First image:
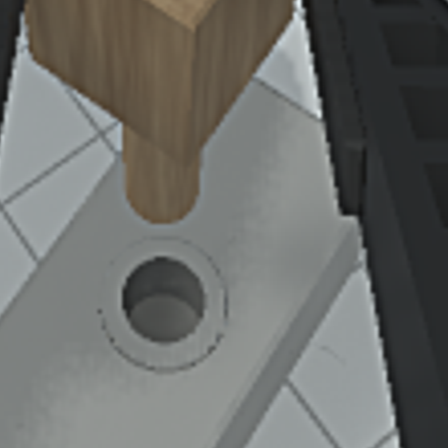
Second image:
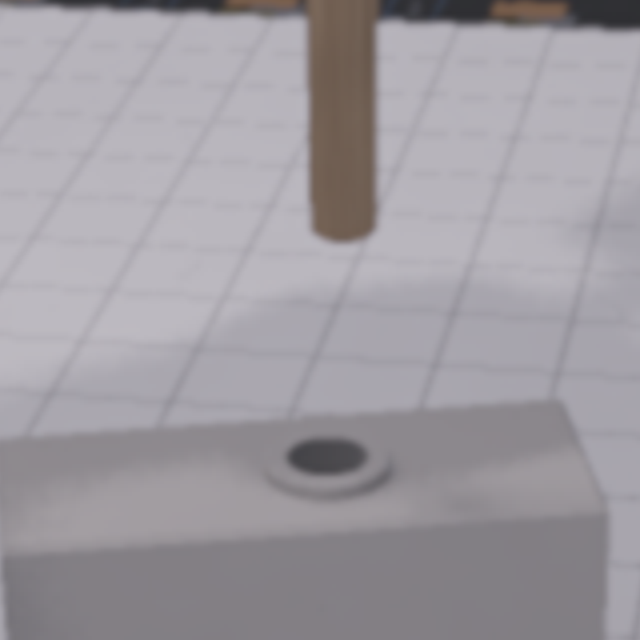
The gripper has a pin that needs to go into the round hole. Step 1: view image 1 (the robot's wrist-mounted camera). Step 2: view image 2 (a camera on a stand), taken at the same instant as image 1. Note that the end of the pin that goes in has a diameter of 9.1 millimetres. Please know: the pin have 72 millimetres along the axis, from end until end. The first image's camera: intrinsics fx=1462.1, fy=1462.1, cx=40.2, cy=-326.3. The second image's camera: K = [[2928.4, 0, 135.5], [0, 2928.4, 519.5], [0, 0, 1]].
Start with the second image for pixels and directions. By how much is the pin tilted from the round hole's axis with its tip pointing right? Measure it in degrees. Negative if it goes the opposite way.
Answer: 0
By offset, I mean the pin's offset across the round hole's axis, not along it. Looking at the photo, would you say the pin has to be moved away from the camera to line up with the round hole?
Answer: No
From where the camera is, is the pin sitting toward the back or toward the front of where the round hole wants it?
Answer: back
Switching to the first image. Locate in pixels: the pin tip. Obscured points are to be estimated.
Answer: x=161, y=189
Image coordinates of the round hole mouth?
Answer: x=163, y=299
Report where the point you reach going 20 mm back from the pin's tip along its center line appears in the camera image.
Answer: x=162, y=125
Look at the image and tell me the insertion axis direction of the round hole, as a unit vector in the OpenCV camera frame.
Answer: [0.06, 0.63, 0.77]
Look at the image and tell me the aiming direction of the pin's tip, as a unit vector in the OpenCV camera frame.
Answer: [0.06, 0.63, 0.77]
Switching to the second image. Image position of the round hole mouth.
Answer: x=327, y=456
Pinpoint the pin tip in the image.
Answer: x=343, y=232
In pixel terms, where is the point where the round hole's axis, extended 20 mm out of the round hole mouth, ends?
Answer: x=325, y=324
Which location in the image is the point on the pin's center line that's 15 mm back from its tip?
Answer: x=342, y=126
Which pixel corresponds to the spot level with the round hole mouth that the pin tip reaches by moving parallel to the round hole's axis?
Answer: x=346, y=447
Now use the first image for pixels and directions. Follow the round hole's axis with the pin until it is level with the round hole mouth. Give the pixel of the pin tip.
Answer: x=161, y=271
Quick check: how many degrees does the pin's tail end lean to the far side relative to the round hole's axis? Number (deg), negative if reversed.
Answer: 0
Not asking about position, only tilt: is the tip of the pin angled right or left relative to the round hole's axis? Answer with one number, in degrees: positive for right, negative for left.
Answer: 0
